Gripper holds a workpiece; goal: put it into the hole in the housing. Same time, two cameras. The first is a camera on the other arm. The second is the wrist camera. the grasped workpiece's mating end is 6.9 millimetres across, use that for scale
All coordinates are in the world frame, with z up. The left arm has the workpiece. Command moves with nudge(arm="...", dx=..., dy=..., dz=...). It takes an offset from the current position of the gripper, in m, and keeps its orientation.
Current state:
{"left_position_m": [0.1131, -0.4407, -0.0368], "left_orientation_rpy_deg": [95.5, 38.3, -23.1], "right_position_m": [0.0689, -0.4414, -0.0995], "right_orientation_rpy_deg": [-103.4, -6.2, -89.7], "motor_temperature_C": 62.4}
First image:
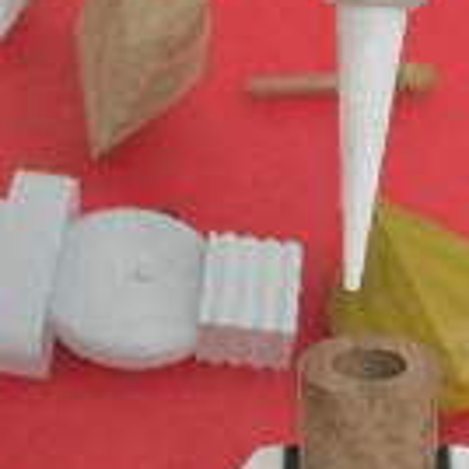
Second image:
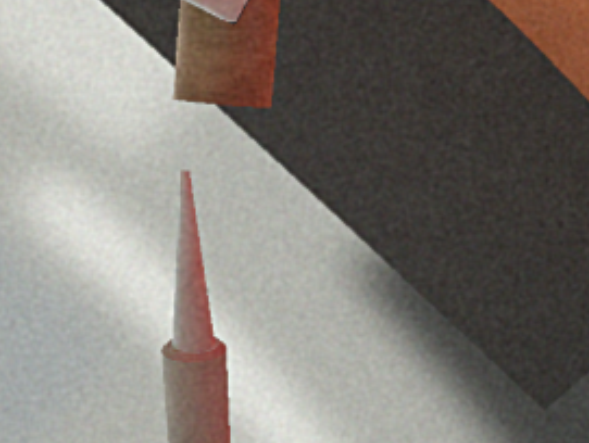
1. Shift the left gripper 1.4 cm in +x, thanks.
nudge(arm="left", dx=0.0140, dy=0.0000, dz=0.0000)
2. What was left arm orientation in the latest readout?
[95.5, 38.3, -23.1]
